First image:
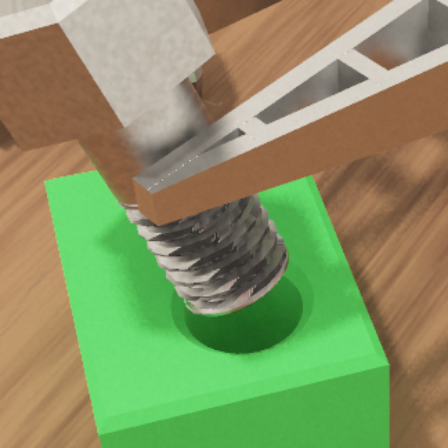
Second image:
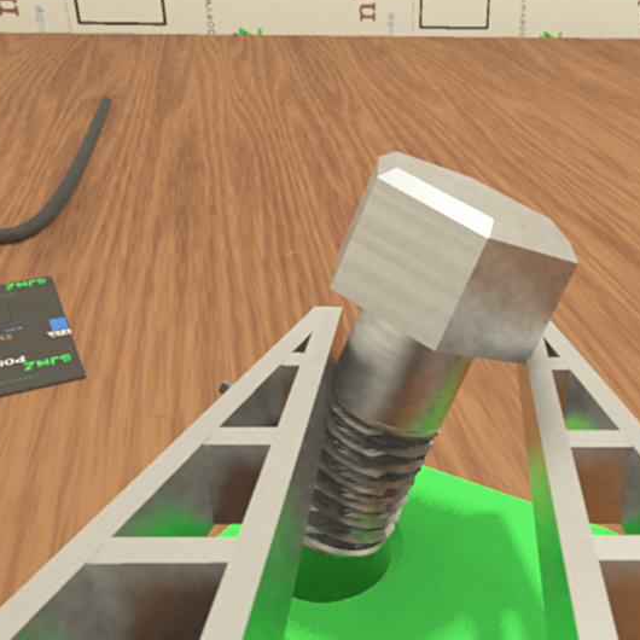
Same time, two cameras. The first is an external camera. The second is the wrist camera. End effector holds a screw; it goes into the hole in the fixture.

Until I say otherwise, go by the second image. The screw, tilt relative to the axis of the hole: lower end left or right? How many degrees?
left, 24°
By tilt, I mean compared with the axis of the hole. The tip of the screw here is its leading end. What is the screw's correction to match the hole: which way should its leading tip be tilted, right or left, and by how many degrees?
Right, 24 degrees
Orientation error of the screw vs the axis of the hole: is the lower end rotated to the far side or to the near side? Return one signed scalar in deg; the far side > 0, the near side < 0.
-6
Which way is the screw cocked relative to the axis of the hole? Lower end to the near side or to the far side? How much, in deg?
near side, 6°
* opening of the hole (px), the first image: (242, 301)
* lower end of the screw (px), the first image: (238, 279)
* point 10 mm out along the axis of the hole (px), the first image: (237, 260)
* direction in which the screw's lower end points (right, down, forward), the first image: [0.36, 0.71, 0.60]
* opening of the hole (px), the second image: (330, 547)
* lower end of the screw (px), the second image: (330, 522)
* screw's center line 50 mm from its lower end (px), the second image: (453, 255)
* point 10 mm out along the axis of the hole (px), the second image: (328, 500)
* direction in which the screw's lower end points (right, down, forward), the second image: [-0.43, 0.88, 0.22]
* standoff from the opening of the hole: 5.4 mm
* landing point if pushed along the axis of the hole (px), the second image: (332, 546)
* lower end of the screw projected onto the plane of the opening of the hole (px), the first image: (241, 300)
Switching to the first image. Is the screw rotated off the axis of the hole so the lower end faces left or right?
right
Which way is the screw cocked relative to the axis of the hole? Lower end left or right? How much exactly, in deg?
right, 21°
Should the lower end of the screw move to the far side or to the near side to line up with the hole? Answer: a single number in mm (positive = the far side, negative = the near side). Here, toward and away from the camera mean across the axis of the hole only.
-0.1
